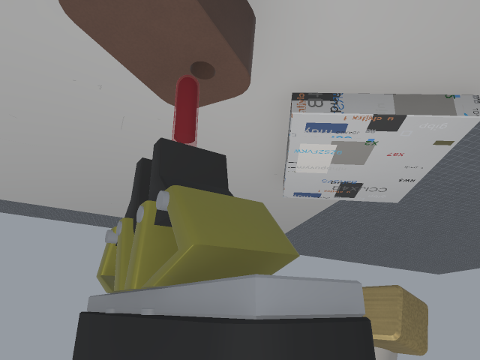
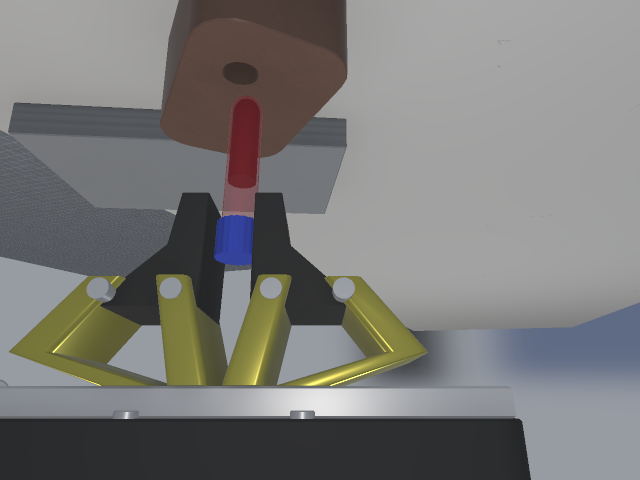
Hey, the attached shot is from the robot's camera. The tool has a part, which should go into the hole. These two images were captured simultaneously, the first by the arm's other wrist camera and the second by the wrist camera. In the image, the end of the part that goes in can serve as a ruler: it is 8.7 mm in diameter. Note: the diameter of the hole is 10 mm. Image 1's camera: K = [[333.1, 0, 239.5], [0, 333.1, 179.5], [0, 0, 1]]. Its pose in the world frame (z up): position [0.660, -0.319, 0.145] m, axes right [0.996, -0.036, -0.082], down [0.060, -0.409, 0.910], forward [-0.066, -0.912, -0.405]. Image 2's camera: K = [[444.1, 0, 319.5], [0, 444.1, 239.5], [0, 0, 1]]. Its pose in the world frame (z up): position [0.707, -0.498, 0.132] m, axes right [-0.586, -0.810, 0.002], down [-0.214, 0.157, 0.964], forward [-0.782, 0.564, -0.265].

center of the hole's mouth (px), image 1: (202, 70)
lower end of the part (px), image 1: (188, 77)
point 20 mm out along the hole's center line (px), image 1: (195, 113)
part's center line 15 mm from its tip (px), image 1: (186, 111)
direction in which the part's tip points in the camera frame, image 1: [0.00, -0.93, 0.36]
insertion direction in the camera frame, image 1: [0.08, -0.91, 0.41]
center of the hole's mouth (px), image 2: (240, 73)
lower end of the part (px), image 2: (247, 99)
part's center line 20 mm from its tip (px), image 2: (243, 160)
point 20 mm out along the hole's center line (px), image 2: (237, 139)
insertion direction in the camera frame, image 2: [0.00, -0.96, 0.27]
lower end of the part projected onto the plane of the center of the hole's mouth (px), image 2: (248, 84)
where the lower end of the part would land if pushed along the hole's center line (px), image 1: (190, 67)

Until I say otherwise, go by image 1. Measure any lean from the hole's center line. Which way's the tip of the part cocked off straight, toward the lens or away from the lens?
Toward

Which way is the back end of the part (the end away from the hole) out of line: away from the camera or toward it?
Away from the camera

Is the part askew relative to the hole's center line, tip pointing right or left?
left

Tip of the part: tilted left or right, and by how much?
Left by 5°

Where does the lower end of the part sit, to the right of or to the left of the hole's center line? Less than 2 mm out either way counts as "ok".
left

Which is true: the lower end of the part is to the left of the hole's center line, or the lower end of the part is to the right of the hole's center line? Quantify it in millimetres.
5 mm left

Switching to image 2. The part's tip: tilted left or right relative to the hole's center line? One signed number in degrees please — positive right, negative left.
+1

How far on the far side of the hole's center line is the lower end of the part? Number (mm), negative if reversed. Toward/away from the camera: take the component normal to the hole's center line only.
+4

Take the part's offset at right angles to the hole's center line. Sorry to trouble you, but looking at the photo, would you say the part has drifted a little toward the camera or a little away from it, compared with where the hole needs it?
away
